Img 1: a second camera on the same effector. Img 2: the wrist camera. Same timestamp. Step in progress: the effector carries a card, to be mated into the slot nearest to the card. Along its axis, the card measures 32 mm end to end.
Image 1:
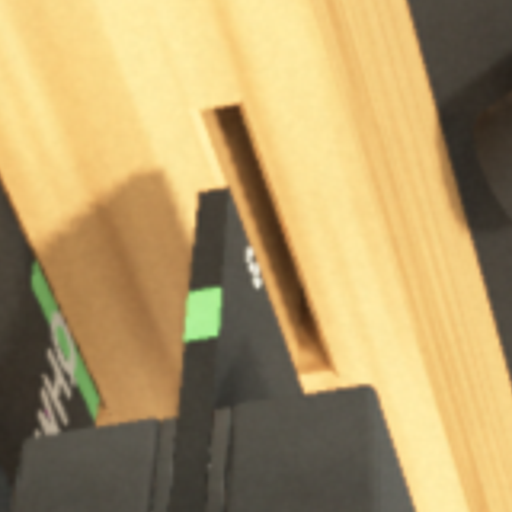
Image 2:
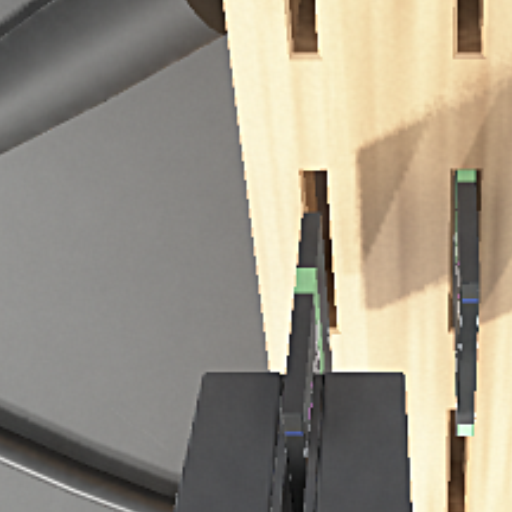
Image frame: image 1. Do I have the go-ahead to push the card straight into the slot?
Yes. It's lined up and straight, so push it straight in.
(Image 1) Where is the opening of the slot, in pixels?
(268, 252)
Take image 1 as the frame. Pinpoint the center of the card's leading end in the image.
(264, 322)
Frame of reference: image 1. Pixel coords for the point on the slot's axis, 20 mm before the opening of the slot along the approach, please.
(254, 459)
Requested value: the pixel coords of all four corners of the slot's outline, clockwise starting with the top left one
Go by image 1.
(198, 115), (238, 108), (331, 374), (295, 380)
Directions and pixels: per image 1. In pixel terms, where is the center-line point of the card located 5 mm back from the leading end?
(261, 374)
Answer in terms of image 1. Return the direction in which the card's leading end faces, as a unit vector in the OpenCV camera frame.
[-0.01, -0.77, 0.64]
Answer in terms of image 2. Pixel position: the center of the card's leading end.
(318, 293)
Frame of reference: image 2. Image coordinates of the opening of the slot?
(321, 256)
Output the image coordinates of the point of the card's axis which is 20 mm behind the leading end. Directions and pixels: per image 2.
(308, 413)
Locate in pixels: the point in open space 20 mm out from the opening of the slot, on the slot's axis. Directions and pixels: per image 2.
(312, 369)
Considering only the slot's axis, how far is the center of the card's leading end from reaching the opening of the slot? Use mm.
7 mm
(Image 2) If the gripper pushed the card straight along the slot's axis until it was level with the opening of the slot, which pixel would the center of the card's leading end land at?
(321, 255)
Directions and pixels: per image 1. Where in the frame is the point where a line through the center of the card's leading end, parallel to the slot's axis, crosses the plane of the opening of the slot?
(269, 253)
